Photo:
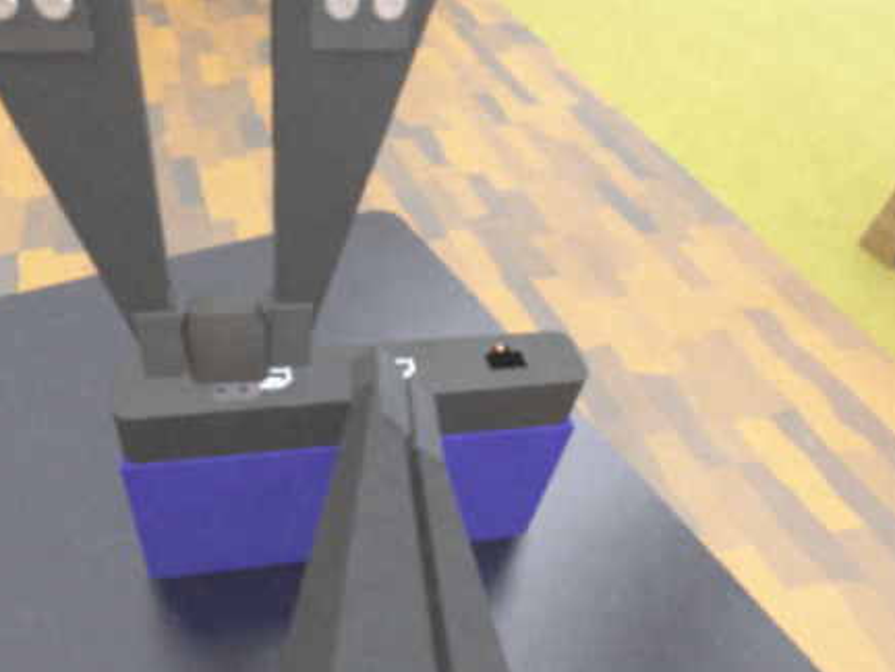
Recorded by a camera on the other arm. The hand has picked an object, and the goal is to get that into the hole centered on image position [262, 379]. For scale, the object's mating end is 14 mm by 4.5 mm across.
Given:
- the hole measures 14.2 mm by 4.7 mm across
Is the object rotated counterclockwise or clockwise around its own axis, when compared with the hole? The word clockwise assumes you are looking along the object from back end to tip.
Clockwise
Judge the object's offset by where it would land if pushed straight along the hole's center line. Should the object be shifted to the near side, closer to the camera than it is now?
No
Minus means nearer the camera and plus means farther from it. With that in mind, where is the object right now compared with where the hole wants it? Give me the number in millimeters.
-13 mm
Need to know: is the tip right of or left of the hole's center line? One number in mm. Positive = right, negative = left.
-8
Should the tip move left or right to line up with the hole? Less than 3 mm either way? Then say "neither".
Right
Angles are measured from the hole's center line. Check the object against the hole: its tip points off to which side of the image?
Right
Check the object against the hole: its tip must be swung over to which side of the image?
Left
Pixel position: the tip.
(234, 394)
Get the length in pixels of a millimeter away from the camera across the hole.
2.5
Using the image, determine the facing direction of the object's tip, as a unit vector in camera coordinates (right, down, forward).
[-0.02, 0.72, 0.70]
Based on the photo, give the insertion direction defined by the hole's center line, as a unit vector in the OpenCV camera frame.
[-0.06, 0.72, 0.69]
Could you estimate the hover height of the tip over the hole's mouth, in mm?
9
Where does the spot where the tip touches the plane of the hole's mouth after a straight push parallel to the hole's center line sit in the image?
(235, 415)
